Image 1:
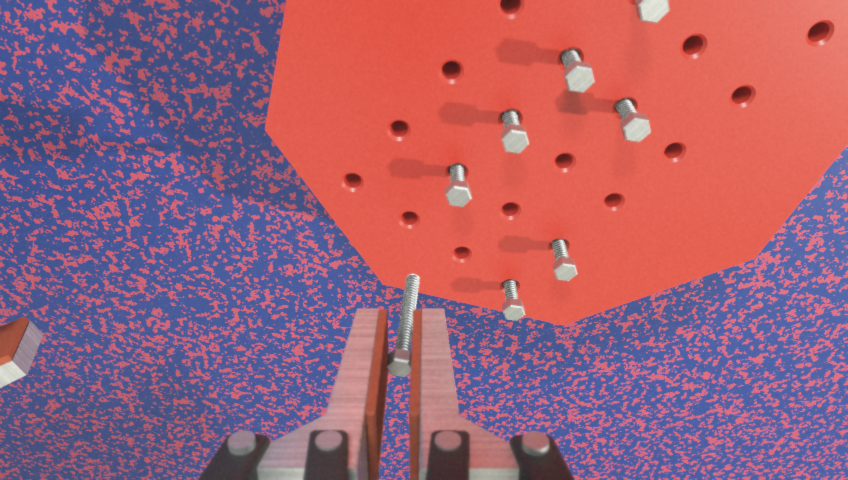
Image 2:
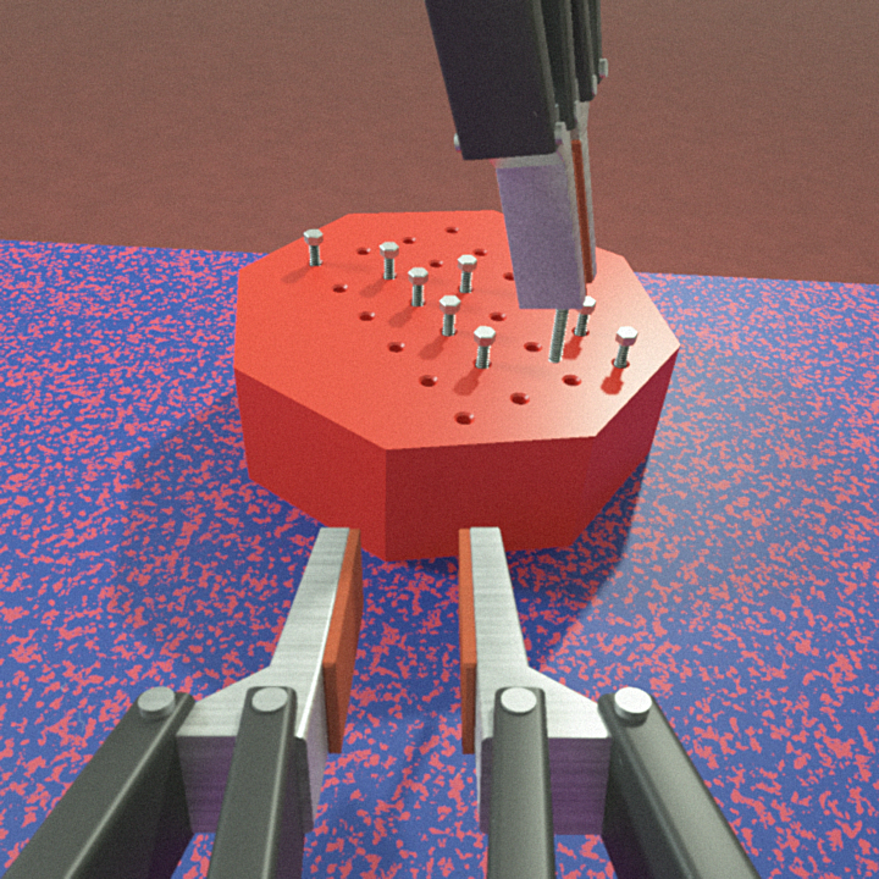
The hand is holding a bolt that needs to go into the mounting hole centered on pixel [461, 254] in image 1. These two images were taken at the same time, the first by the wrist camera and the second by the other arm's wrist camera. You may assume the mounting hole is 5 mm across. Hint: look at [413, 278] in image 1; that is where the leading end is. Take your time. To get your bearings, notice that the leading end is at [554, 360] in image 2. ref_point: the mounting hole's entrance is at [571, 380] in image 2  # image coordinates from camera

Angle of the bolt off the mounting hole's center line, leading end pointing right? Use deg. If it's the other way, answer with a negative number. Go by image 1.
5

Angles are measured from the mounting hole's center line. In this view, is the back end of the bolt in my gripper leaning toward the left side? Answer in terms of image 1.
Yes

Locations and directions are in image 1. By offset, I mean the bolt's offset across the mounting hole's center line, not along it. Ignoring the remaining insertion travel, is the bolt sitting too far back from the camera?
No.

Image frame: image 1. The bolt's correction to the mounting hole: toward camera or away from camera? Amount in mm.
Away from camera, 5 mm.

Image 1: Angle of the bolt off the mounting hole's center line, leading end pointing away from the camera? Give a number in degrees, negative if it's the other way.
0

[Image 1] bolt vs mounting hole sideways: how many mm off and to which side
15 mm, left

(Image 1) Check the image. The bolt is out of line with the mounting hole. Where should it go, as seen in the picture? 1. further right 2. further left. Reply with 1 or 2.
1
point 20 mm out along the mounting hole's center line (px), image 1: [464, 299]
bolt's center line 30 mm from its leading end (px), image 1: [401, 358]
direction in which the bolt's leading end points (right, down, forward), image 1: [0.09, -0.62, 0.78]
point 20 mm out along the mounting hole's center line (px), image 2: [581, 328]
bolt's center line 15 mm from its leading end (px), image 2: [561, 319]
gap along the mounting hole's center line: 16 mm
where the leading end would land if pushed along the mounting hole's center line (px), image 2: [547, 402]
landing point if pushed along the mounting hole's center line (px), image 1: [414, 242]

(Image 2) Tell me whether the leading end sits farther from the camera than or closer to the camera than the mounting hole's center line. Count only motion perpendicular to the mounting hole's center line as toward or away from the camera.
closer

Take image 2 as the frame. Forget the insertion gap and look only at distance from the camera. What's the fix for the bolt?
Move it away from the camera.
